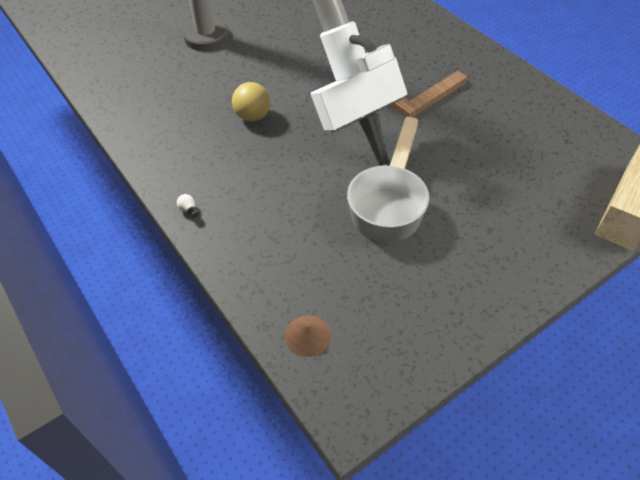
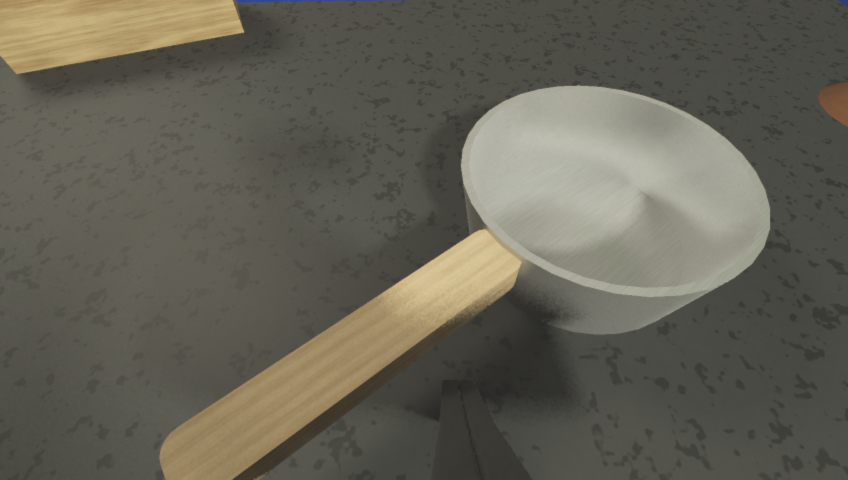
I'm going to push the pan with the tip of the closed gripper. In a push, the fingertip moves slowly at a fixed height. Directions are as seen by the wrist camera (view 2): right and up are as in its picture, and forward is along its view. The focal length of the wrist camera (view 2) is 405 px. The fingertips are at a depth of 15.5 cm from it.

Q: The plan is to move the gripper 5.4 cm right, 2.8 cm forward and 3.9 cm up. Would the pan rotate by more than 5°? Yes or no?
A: Yes

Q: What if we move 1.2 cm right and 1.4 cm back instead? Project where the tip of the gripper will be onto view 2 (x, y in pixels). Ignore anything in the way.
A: (495, 417)
